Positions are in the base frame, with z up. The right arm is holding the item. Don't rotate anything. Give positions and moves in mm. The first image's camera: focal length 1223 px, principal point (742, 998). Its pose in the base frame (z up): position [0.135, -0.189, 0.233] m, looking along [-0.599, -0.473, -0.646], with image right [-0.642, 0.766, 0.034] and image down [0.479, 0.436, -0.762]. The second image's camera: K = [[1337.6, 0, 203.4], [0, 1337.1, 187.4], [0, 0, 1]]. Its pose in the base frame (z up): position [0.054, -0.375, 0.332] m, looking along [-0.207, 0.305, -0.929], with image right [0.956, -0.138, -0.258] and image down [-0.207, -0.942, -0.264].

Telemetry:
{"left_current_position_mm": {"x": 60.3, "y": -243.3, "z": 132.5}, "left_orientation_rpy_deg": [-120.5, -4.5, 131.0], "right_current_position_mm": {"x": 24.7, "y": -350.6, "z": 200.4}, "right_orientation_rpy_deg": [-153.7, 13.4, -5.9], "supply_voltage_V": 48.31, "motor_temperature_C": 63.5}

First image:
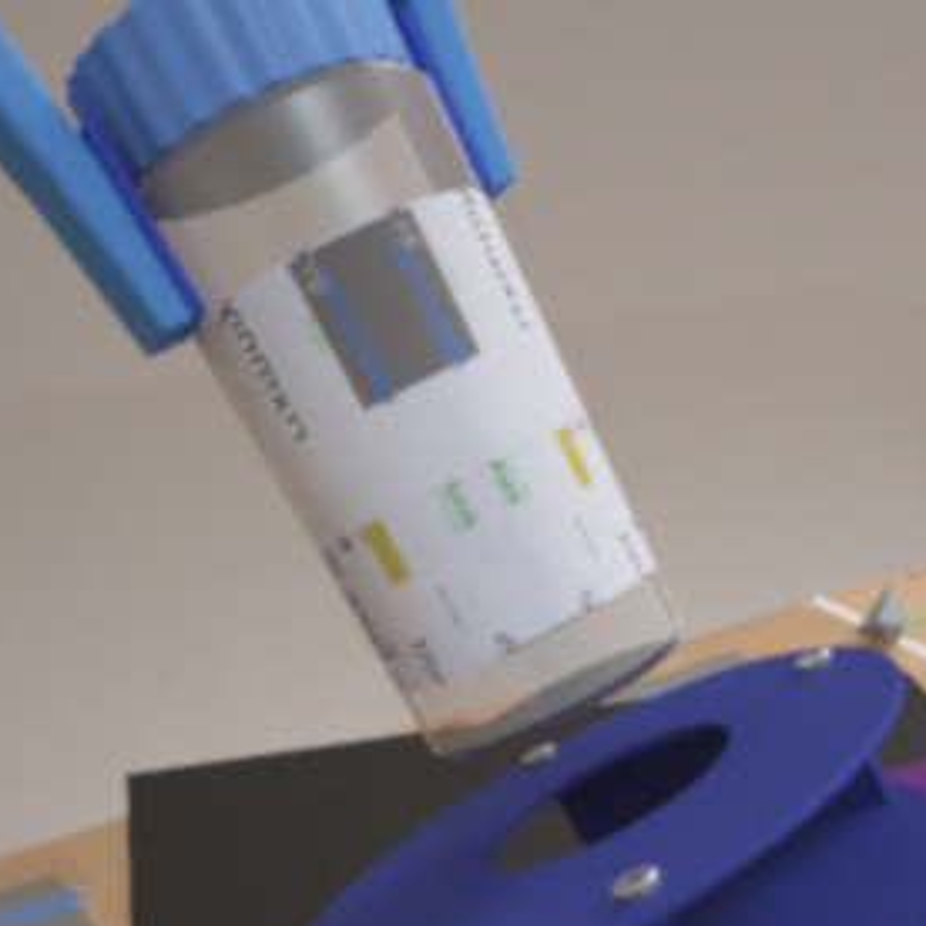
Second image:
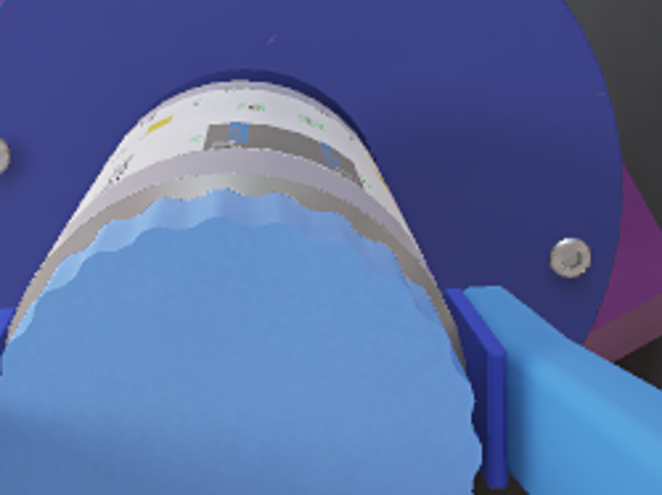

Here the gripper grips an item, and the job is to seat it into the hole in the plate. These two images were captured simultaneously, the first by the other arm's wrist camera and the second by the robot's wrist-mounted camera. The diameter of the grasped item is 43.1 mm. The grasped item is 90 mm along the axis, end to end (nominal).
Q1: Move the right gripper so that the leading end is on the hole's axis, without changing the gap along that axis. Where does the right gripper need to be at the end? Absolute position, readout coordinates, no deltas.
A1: {"x": 25.5, "y": -351.2, "z": 199.9}
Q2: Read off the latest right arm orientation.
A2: [-153.7, 13.4, -5.9]
